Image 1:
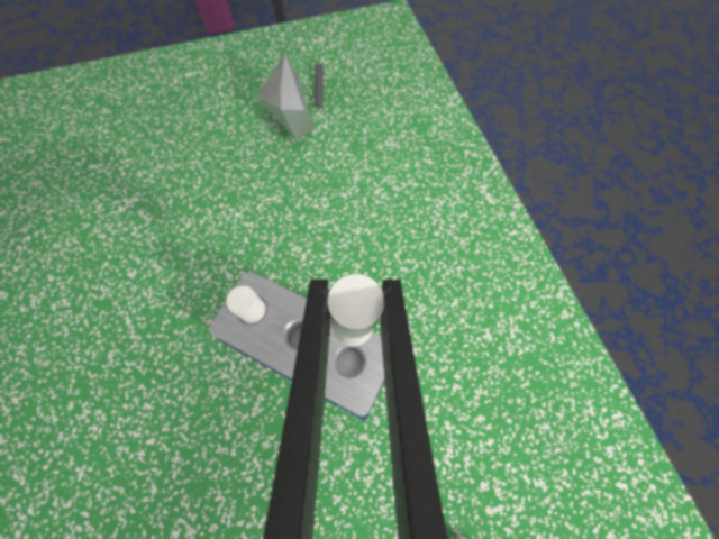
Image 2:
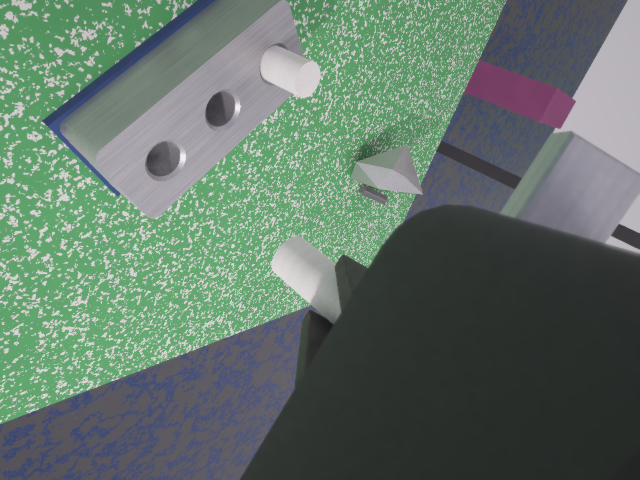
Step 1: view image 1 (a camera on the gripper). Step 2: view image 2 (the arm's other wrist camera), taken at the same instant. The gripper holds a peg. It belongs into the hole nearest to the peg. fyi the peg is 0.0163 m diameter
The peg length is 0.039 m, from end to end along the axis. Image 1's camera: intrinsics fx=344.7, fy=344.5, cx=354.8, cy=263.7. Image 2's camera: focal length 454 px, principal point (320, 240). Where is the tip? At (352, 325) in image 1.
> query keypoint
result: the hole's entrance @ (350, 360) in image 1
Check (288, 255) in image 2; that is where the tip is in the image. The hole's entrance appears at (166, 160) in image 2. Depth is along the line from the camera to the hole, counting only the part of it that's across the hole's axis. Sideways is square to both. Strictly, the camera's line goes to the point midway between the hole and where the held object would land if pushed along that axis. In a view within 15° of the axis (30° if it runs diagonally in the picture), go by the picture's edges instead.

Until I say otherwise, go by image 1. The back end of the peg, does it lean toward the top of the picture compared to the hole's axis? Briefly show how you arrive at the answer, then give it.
Tip at (352, 325)
30 mm back along its center line: (355, 308)
If it were straight, that would be at (351, 304)
The difference has a component of 3.6 px toward the bottom of the picture
At about 3.09 px/mm, that's 3.6 / 3.09 = 1.2 mm
Its back end leans asin(1.2 / 30) = 2° that way, so its tip points toward the top of the picture
Answer: No
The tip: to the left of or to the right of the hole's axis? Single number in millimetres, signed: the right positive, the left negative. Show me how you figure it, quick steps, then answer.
Tip at (352, 325), hole at (350, 360)
Gap along the axis ≈ 75.0 mm
Pushed straight in, it lands at (353, 352)
Its miss has a component of 3.4 px to the right
Scale that way ≈ 1.68 px/mm
Offset = 3.4 / 1.68 = 2.0 mm
Answer: +2.0
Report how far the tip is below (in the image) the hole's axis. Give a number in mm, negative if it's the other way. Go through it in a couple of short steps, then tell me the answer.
Tip at (352, 325), hole at (350, 360)
Gap along the axis ≈ 75.0 mm
Pushed straight in, it lands at (353, 352)
Its miss has a component of 8.4 px toward the top of the picture
Scale that way ≈ 1.73 px/mm
Offset = 8.4 / 1.73 = 4.9 mm
Answer: -4.9
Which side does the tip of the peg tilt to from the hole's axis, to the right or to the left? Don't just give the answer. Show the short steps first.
Tip at (352, 325)
30 mm back along its center line: (355, 308)
If it were straight, that would be at (351, 304)
The difference has a component of 3.4 px to the right
At about 3.18 px/mm, that's 3.4 / 3.18 = 1.1 mm
Its back end leans asin(1.1 / 30) = 2° that way, so its tip points to the left
Answer: Left
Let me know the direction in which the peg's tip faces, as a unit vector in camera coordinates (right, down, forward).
[-0.04, 0.34, 0.94]
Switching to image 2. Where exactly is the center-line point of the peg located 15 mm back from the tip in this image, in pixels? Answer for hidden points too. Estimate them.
(316, 278)
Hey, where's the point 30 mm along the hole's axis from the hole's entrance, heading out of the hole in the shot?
(207, 191)
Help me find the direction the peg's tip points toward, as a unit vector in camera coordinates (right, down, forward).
[-0.68, -0.53, 0.50]
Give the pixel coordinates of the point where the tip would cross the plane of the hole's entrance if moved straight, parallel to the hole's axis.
(172, 167)
